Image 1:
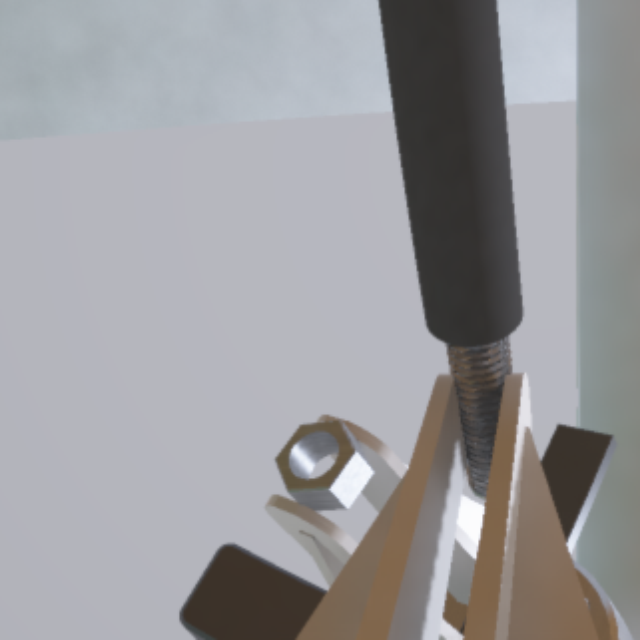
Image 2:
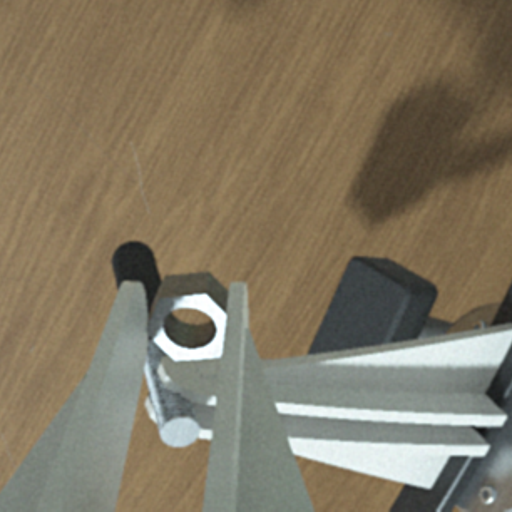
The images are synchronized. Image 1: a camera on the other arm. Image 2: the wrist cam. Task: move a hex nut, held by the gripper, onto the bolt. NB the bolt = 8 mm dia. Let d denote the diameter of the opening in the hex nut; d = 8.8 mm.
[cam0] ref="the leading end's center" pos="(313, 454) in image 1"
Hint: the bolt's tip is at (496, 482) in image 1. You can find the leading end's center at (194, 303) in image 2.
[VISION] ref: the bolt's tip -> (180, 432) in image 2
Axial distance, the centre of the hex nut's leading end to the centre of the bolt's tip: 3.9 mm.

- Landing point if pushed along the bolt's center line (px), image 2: (189, 292)
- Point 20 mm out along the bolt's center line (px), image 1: (508, 565)

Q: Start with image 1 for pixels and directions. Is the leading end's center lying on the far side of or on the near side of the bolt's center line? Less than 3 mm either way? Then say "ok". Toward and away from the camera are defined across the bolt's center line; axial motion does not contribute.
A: Far side
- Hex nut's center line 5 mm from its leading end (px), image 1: (327, 470)

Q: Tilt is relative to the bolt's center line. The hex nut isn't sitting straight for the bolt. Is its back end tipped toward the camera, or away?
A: Away

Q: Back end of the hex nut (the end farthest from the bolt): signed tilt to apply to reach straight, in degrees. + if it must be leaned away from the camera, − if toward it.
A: -9°
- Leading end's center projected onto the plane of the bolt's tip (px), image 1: (308, 437)
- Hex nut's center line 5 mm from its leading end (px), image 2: (191, 321)
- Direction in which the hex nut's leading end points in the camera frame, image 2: [0.05, -0.37, 0.93]
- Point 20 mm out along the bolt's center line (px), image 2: (201, 503)

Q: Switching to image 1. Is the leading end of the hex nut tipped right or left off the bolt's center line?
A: Left

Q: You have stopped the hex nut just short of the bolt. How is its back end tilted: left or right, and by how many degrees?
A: Right, 16°

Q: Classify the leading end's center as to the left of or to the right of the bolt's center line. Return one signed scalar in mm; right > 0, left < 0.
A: -25.5

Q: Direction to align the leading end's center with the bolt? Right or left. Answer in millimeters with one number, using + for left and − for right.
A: -25.5

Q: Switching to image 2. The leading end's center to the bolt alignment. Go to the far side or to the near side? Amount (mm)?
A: 29.4 mm to the far side

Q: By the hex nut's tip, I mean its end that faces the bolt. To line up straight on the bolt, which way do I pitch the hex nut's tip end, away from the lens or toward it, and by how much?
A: Away from the lens, 3°
